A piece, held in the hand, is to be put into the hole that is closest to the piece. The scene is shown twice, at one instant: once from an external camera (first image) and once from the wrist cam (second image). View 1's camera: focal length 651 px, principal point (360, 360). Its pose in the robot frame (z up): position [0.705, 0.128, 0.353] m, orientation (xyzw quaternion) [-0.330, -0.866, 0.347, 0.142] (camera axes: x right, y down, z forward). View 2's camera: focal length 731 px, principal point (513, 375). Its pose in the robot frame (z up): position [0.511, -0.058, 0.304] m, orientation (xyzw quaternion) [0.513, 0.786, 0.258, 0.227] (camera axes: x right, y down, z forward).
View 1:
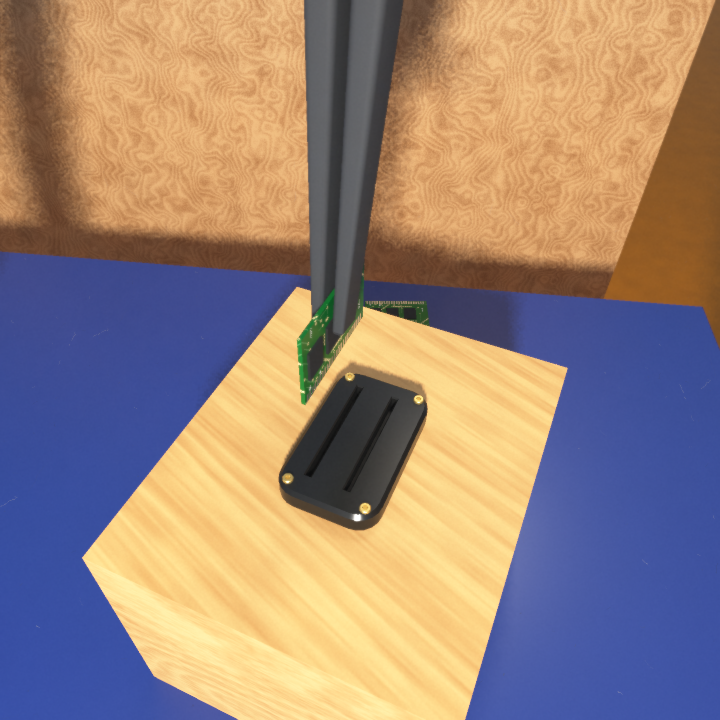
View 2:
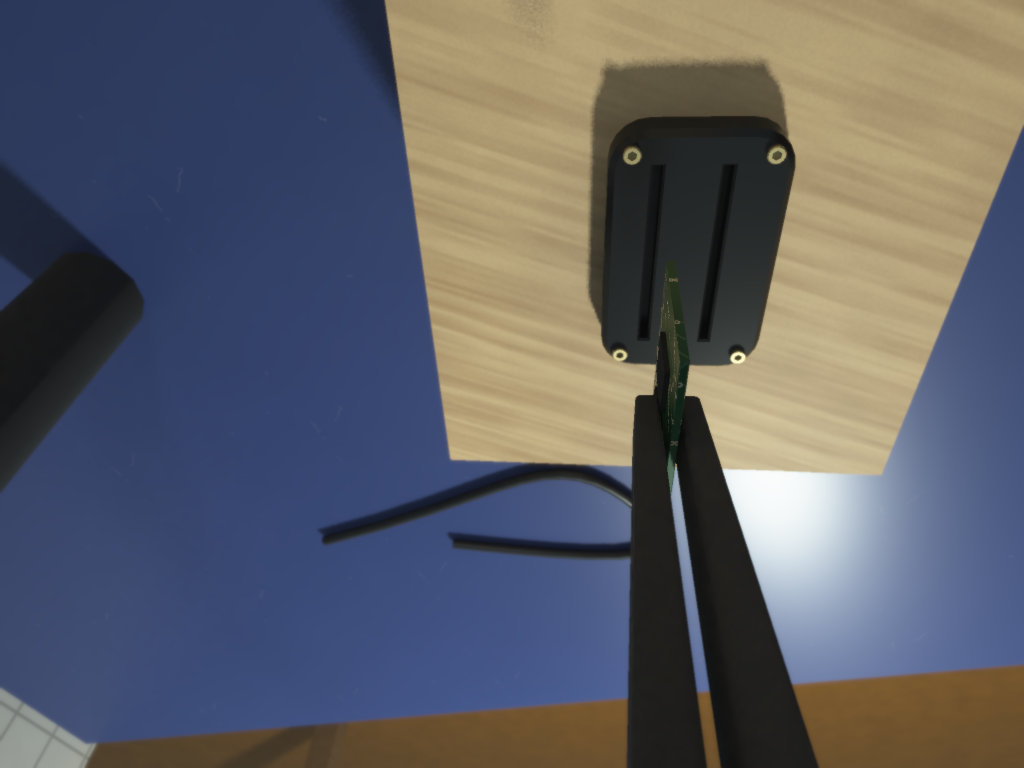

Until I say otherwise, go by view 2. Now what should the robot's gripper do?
It's lined up and straight, so slide it straight in.
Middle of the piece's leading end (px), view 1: (334, 357)
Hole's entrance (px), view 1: (335, 428)
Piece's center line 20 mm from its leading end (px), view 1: (333, 318)
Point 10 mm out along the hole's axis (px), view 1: (335, 413)
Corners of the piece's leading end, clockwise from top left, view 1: (358, 316), (362, 317), (306, 404), (302, 403)
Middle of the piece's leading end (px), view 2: (659, 362)
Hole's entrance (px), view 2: (650, 260)
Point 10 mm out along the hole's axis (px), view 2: (652, 280)
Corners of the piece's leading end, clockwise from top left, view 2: (666, 262), (674, 263), (654, 443), (647, 443)
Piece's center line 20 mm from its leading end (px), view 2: (666, 426)
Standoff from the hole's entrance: 42.6 mm
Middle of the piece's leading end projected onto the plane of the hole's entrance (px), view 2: (649, 260)
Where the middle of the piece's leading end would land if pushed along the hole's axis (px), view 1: (335, 428)
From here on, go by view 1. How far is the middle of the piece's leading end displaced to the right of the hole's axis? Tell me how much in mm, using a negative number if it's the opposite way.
-0.1
